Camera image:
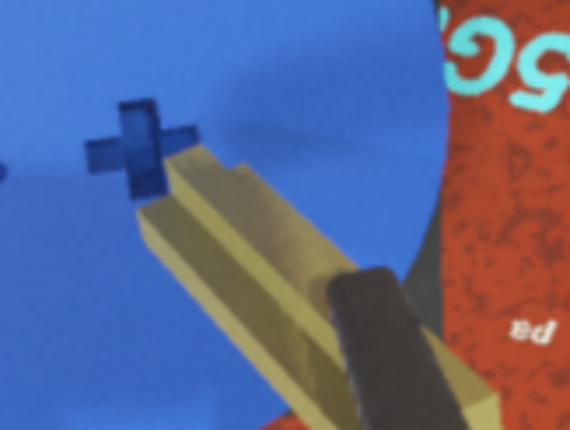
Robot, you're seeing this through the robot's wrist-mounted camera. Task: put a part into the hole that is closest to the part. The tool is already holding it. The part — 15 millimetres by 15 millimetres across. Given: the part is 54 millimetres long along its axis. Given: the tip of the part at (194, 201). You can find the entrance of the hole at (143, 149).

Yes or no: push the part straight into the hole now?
No. Tilt the part's tail end 18° to the left, pivoting on its tip. Turn it 6° clockwise, as seen from its tail end. Move the part 4.8 mm to the left. Then guide it straight in.
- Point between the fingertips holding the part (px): (373, 367)
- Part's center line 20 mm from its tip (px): (269, 278)
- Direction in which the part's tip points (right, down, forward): [-0.33, -0.47, 0.82]
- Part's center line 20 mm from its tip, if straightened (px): (215, 294)
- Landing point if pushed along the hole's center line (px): (180, 144)
